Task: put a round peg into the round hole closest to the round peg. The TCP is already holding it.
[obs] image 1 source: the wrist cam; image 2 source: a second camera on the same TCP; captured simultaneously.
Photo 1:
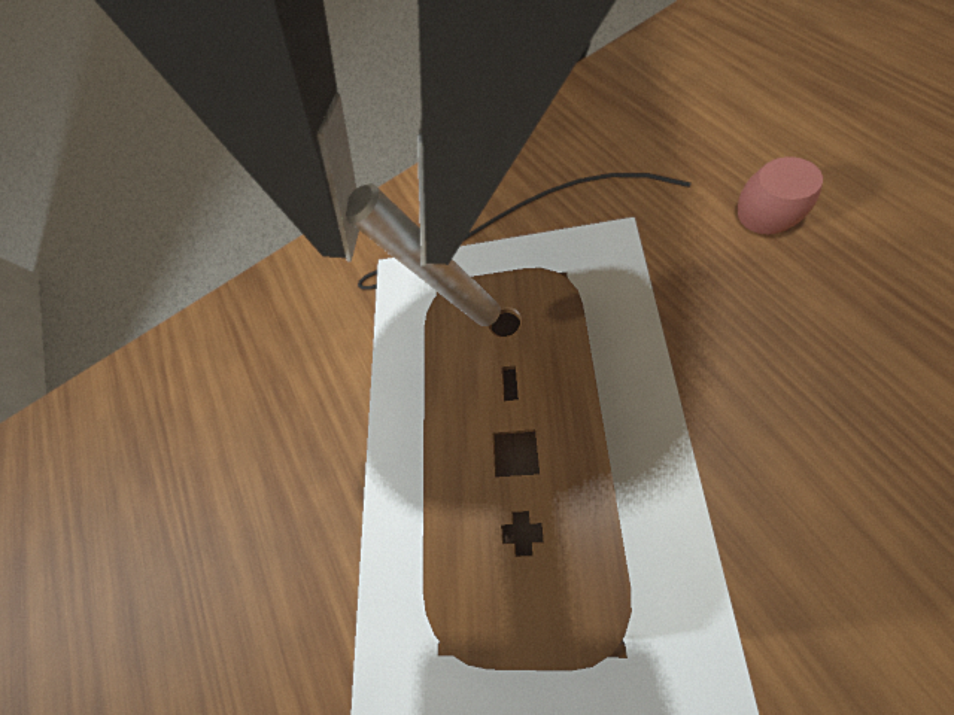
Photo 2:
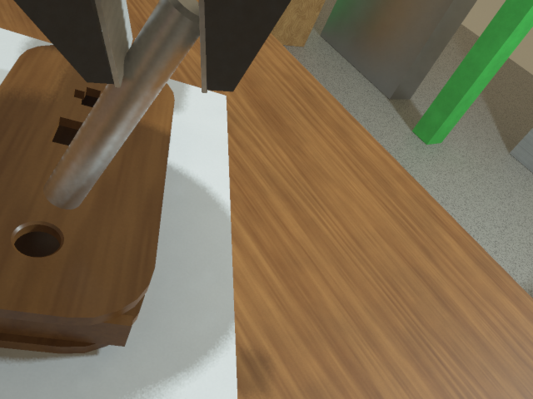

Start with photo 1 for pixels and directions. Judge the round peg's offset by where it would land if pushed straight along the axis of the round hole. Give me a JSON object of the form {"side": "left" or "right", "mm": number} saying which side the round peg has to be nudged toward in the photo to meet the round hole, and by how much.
{"side": "right", "mm": 4.4}

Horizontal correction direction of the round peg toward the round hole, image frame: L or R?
R

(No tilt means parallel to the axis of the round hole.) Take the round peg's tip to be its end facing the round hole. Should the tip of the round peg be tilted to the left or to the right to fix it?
The tip should be tilted to the left.

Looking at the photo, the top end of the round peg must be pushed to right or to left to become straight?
right

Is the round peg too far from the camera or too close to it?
Too close to the camera, by 2.4 mm.

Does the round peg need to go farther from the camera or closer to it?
Farther from the camera, by 2.4 mm.

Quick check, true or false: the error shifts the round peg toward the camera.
True
